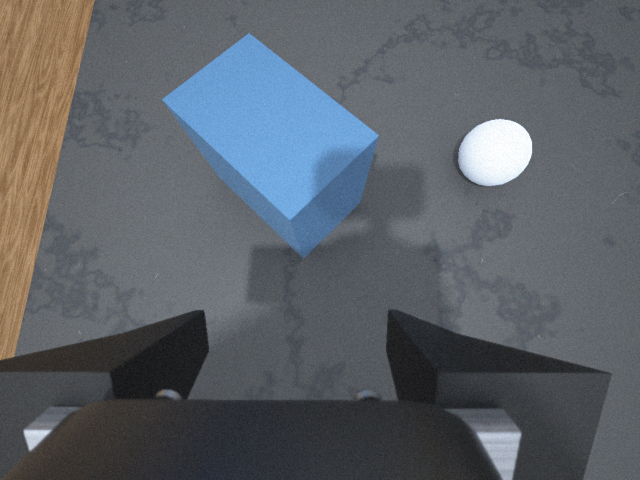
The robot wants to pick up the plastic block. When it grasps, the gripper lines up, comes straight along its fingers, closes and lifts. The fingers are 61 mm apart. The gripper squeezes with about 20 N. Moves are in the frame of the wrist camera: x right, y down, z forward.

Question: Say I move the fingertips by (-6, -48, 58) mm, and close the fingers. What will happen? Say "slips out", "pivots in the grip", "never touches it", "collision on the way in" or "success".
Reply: slips out

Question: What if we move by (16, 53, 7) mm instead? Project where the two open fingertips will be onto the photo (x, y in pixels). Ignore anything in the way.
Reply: (258, 471) and (427, 473)

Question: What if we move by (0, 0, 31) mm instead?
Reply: (233, 308) and (370, 308)
